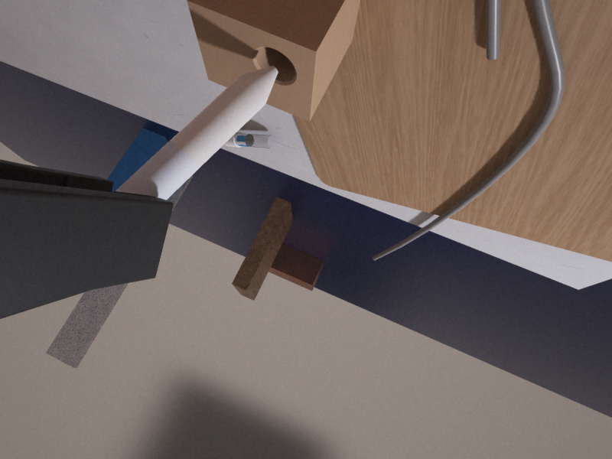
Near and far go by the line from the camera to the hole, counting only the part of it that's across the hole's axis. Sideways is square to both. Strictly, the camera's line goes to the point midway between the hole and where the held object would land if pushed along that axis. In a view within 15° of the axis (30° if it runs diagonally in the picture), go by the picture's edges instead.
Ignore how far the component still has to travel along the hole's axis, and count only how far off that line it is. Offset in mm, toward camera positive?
1.2 mm

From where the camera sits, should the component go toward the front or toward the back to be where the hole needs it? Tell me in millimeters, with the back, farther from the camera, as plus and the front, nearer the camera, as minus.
+1.2 mm

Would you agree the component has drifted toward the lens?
Yes

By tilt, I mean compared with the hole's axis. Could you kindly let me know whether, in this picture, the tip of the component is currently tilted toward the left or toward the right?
The tip is tilted toward the right.

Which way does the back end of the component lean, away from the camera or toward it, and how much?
Away from the camera, 11 degrees.

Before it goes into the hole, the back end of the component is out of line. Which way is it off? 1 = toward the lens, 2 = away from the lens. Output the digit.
2

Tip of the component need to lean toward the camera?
No
